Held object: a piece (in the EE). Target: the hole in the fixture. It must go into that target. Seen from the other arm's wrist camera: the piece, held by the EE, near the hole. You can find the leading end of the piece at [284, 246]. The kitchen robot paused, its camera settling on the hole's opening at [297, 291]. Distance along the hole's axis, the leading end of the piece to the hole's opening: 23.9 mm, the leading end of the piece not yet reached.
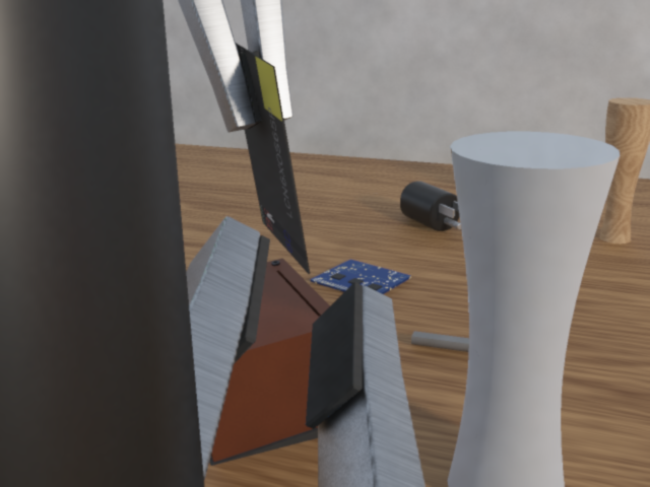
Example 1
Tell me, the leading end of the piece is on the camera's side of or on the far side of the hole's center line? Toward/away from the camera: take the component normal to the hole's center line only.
camera's side
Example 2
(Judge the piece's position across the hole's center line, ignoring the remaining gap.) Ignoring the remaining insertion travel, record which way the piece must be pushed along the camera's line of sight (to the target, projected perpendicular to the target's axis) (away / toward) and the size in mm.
Away, 3.9 mm
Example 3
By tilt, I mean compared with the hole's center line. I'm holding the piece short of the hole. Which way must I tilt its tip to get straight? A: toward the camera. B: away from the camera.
A
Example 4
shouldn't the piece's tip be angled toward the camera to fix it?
yes
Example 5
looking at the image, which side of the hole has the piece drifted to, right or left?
left
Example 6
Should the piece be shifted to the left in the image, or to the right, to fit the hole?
It should be shifted to the right.
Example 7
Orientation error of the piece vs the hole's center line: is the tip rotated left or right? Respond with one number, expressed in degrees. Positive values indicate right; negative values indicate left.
+3
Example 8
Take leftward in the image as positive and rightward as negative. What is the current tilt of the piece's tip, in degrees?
-3°
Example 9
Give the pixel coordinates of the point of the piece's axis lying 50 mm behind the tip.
[265, 139]
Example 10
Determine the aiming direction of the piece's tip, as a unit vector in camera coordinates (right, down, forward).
[0.13, 0.86, 0.49]
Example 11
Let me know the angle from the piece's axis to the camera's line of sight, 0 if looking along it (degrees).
61°
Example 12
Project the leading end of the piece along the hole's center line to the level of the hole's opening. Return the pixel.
[291, 296]
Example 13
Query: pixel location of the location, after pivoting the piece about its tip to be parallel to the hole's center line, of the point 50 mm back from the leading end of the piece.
[270, 134]
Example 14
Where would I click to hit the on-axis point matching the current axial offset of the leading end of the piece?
[291, 242]
